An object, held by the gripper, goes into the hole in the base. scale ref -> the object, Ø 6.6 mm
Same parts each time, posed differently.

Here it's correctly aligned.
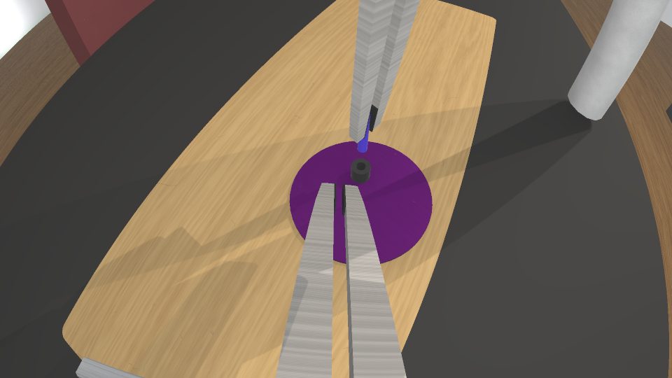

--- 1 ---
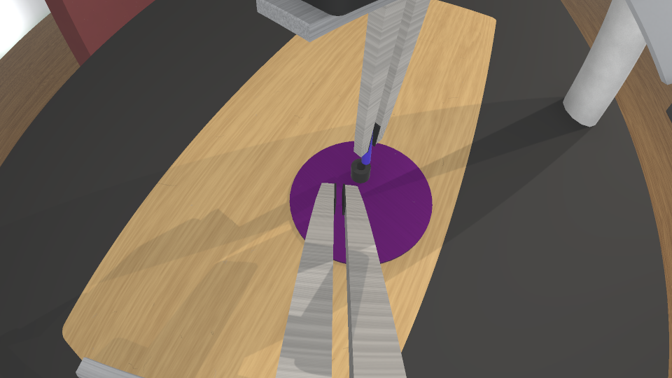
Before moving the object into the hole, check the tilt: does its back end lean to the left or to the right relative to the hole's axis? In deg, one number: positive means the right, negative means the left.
-0.6

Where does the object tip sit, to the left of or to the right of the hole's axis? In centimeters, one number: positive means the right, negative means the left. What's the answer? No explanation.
0.3

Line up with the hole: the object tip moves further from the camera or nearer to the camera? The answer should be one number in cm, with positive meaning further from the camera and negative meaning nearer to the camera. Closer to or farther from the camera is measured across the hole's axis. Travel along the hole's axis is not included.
-0.5

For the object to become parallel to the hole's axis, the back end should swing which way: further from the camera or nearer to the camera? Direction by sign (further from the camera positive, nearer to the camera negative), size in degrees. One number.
0.7

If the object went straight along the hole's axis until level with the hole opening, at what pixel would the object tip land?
[365, 161]

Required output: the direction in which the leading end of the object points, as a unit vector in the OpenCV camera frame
[0.03, 0.53, 0.85]

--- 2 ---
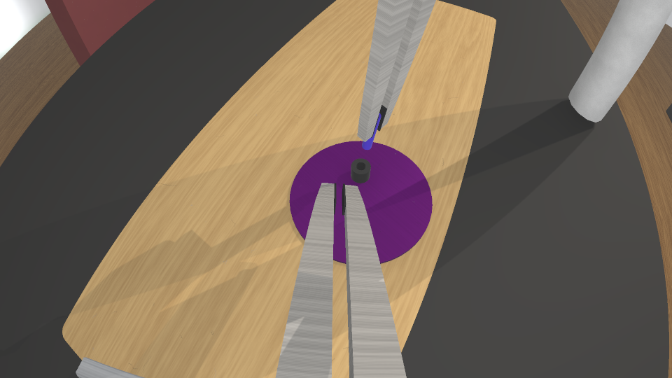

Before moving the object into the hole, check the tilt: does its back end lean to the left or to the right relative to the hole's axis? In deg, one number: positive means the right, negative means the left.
6.8

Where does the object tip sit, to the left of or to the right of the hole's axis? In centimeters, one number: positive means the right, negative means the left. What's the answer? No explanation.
0.3

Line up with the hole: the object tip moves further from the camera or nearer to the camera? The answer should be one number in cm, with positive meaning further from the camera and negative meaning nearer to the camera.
-0.3

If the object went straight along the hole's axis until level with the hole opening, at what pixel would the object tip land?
[364, 163]

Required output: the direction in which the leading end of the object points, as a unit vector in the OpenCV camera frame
[-0.09, 0.45, 0.89]

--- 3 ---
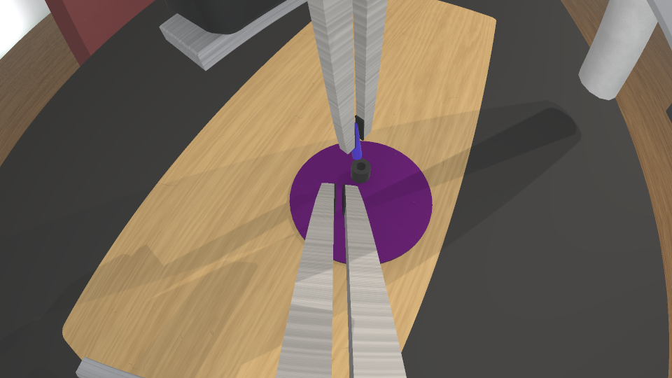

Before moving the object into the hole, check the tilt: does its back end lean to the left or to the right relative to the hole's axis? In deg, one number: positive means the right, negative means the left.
-6.8

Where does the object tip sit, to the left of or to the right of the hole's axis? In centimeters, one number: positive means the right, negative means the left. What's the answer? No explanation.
-0.3

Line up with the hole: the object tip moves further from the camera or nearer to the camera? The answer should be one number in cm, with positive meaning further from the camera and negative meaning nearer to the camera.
0.2

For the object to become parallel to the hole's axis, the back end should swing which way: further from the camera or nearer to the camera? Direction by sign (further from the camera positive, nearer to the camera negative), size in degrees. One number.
4.9

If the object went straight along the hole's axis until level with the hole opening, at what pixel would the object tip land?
[356, 168]

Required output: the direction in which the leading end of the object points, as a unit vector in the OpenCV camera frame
[0.14, 0.47, 0.87]

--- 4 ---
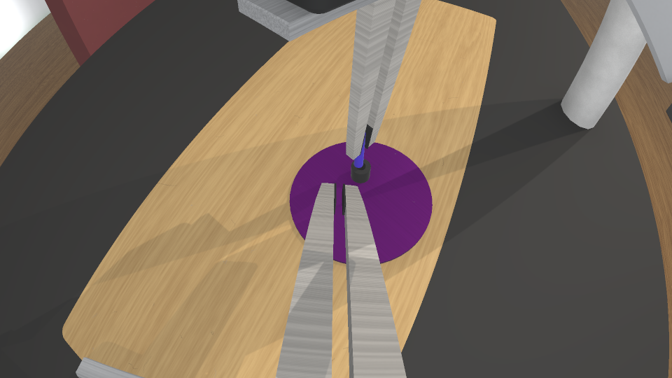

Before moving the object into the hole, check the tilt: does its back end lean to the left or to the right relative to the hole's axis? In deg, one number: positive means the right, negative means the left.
0.1

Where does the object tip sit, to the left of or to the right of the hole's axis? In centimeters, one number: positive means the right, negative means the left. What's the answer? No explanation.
-0.2

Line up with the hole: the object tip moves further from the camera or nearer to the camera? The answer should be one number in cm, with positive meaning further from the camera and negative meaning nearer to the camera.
0.0

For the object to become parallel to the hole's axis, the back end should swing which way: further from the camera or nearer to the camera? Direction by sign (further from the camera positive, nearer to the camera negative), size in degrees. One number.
-0.4

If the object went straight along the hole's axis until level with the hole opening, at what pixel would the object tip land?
[358, 165]

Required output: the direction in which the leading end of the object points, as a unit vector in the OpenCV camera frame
[0.01, 0.54, 0.84]
